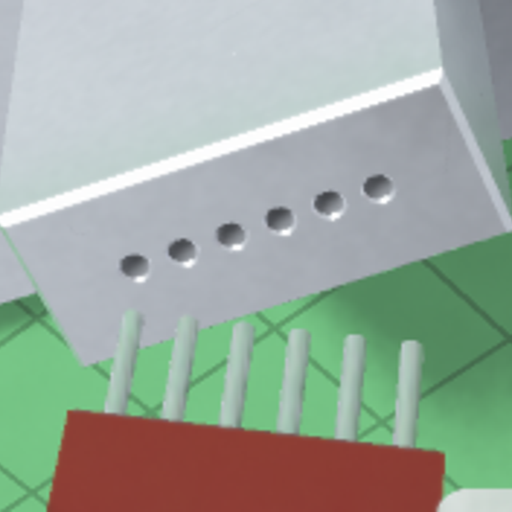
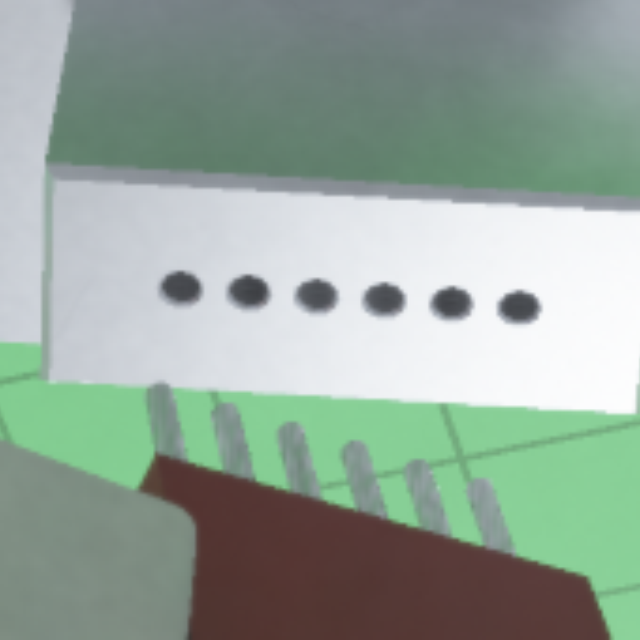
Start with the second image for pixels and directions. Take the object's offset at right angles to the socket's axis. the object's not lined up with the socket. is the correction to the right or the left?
to the right

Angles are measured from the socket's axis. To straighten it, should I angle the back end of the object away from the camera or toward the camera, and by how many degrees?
Away from the camera, 8 degrees

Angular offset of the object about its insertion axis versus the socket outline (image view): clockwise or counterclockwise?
clockwise

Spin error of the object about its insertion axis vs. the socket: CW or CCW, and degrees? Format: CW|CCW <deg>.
CW 23

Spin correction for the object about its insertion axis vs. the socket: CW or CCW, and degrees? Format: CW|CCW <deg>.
CCW 23

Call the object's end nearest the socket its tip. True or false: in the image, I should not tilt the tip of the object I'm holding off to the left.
True
